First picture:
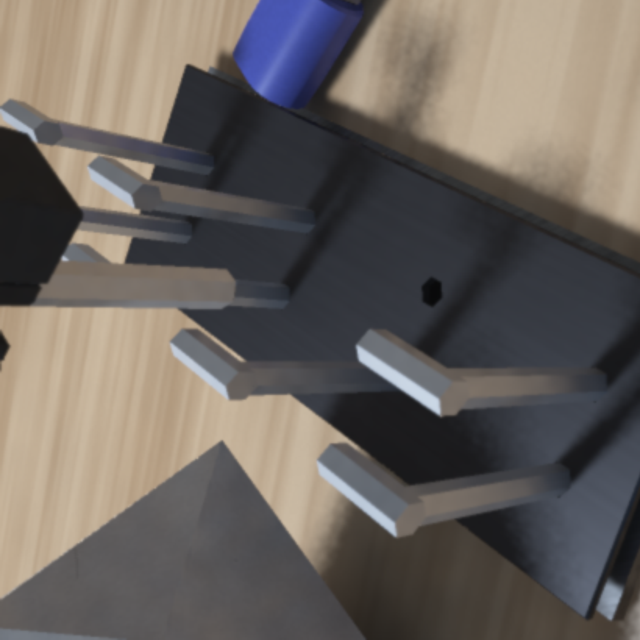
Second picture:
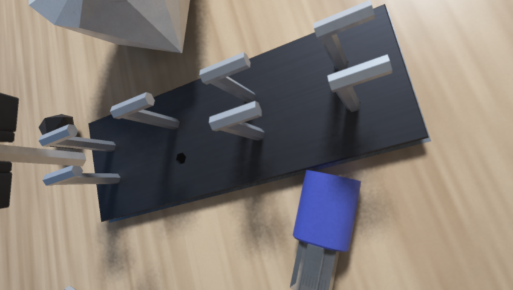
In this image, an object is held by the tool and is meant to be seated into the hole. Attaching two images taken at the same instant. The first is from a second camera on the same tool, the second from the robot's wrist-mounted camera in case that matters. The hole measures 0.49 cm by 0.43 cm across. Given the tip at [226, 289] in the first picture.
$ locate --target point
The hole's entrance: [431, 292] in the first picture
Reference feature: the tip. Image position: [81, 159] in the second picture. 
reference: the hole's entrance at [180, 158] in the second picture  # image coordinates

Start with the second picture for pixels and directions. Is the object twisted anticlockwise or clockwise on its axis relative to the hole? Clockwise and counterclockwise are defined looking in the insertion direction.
Clockwise
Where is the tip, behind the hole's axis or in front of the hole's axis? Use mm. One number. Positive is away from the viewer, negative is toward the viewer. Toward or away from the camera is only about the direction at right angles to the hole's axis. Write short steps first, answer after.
The second picture: tip at [81, 159], hole at [180, 158]
The first picture: tip at [226, 289], hole at [431, 292]
Let g be the gap along the axis, d the offset away from the second picture's camera, and s the offset downward in the second picture
s ≈ 2.9 mm
In the second picture it looks 28.0 mm out along the axis: 0.58 g + 0.82 d - 0.02 s = 28.0
In the first picture it looks 22.1 mm out along the axis: 0.72 g - 0.57 d - 0.41 s = 22.1
Solving: g = 38.1 mm, d = 7.3 mm
So: +7.3
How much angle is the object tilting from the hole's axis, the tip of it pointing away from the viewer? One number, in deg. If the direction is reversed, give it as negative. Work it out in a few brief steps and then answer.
If it were straight, the object would be seen about 50° from end-on
It's seen about 53° from end-on
Its rear end leans 53 - 50 = 3° away from the viewer, so its tip points toward the viewer
So: -3
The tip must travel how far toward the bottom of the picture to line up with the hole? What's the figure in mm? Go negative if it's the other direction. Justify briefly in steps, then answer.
Tip at [81, 159], hole at [180, 158]
Gap along the axis ≈ 38.3 mm
Pushed straight in, it lands at [165, 164]
Its miss has a component of 7.3 px toward the bottom of the picture
Scale that way ≈ 2.55 px/mm
Offset = 7.3 / 2.55 = 2.9 mm
So: -2.9
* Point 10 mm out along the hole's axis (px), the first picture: [380, 287]
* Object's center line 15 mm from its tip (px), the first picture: [81, 284]
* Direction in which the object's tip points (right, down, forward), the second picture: [0.42, 0.11, 0.90]
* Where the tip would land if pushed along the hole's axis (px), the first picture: [466, 308]
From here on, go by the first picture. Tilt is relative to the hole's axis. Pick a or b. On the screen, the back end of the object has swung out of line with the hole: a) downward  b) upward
a
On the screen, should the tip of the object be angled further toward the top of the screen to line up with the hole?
No
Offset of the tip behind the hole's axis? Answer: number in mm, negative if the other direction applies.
-7.5
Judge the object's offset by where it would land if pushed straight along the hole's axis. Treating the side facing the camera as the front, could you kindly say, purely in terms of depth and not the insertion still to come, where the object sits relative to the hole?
In front of it
